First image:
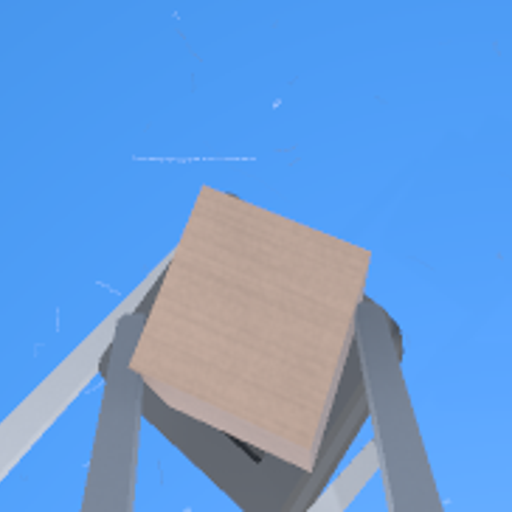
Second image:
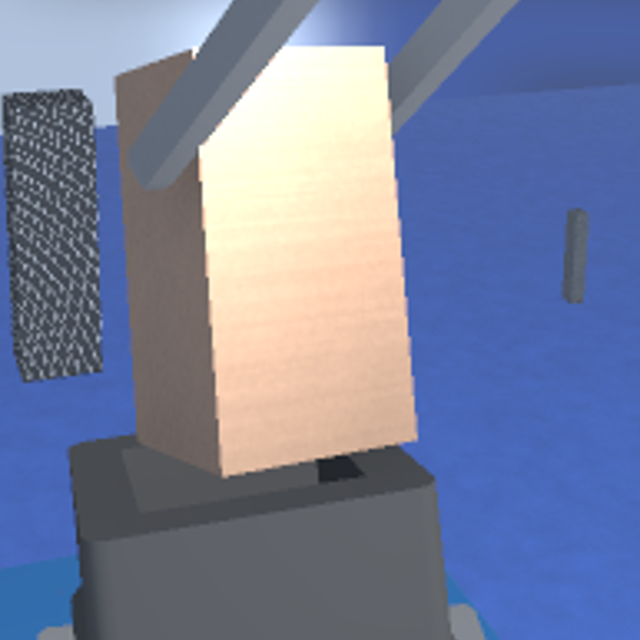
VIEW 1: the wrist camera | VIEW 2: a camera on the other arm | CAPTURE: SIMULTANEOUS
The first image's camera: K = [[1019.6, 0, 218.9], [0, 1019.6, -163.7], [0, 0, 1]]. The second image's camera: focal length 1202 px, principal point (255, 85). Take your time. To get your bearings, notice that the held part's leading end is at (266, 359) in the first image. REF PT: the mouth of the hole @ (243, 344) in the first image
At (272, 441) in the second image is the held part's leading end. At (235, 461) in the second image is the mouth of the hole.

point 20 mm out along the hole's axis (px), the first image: (225, 328)
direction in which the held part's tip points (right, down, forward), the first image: [0.08, 0.57, 0.82]
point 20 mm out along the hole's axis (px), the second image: (217, 288)
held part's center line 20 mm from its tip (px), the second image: (259, 267)
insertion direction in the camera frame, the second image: [0.10, 0.99, -0.01]
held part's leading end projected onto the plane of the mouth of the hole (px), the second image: (273, 454)
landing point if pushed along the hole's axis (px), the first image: (267, 361)
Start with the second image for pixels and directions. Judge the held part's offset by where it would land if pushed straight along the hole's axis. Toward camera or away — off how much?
1.2 mm away from the camera.
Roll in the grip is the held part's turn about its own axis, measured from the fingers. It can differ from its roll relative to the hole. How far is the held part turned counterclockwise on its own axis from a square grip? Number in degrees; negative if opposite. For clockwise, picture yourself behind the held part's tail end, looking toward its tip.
-25
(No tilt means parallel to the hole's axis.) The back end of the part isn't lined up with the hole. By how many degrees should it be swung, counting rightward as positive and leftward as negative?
-2°
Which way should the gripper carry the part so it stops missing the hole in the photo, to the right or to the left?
It should carry it to the left.
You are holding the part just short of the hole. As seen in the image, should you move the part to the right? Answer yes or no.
No
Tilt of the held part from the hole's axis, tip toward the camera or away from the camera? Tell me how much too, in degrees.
toward, 5°
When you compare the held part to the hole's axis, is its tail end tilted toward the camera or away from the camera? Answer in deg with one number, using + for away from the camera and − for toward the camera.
5
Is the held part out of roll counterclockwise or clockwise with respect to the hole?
counterclockwise
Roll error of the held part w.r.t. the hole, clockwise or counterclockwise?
counterclockwise
